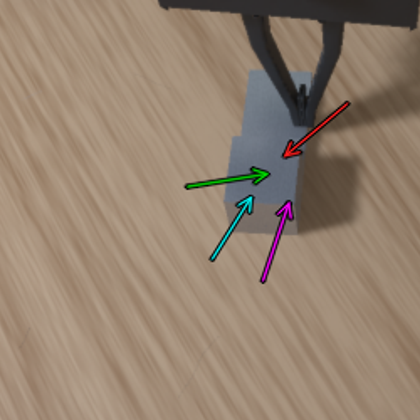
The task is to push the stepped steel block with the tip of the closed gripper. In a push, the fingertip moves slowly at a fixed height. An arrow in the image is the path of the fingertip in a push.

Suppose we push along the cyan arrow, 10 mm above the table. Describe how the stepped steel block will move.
It slides along with almost no turn.
